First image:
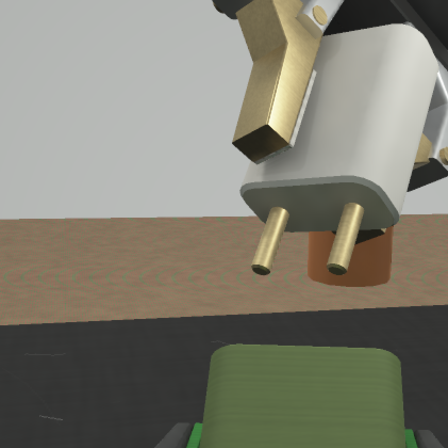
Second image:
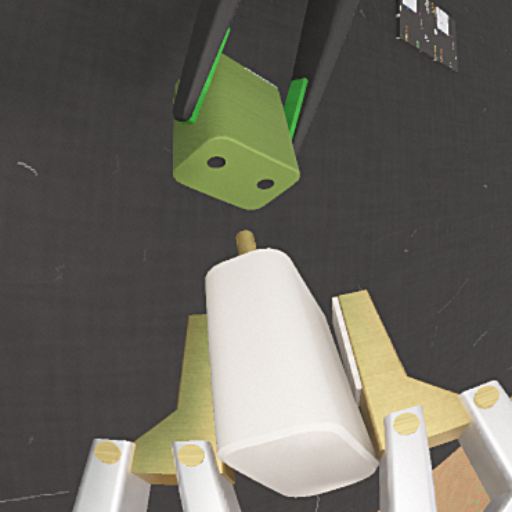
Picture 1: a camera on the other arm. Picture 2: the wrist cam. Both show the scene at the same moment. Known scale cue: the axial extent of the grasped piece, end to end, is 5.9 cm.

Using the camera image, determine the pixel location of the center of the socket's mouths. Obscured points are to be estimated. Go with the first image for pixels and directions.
(307, 377)
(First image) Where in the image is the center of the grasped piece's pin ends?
(296, 271)
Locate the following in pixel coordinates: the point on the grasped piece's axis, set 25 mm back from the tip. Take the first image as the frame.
(327, 174)
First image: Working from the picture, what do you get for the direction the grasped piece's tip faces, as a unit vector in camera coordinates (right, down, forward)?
[-0.26, 0.87, -0.43]
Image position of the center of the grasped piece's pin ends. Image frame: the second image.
(260, 260)
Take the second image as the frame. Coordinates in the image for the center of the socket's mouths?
(241, 174)
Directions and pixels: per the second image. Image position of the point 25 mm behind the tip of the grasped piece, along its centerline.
(275, 331)
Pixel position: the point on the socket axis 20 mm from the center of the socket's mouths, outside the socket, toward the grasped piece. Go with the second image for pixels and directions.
(250, 231)
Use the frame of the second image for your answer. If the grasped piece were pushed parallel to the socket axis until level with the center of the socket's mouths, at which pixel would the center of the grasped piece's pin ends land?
(247, 178)
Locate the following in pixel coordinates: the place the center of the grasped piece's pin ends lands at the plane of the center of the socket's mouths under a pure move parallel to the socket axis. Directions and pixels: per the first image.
(291, 379)
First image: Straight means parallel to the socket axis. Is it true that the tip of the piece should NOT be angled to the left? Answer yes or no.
yes
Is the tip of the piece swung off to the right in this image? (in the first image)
No.
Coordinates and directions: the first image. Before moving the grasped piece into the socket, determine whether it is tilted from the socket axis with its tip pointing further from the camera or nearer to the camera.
Further
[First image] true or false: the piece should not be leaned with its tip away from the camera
true
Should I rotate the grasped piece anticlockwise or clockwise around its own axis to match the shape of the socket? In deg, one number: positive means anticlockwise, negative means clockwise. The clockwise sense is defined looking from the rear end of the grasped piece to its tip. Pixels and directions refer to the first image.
27
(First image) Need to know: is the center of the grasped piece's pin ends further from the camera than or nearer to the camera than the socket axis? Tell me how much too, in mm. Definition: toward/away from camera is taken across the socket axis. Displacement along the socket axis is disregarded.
1 mm further
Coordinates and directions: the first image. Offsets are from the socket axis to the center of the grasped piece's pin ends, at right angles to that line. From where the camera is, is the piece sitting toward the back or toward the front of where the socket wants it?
back
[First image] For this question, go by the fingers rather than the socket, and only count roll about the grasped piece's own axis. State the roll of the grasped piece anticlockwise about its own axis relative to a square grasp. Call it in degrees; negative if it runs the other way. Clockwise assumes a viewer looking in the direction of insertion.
16
